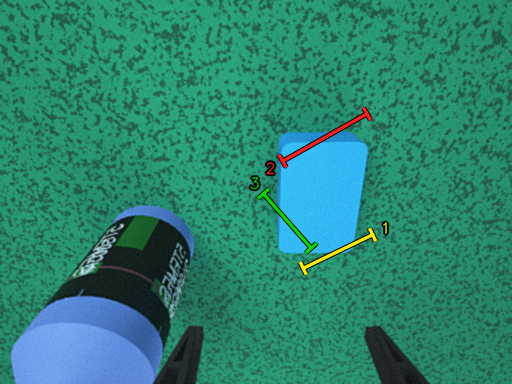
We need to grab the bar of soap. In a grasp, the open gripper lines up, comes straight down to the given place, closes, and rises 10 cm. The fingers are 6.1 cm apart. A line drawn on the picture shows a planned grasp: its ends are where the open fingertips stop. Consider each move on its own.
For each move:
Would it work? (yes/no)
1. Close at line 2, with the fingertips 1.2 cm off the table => no
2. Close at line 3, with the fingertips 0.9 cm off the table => no
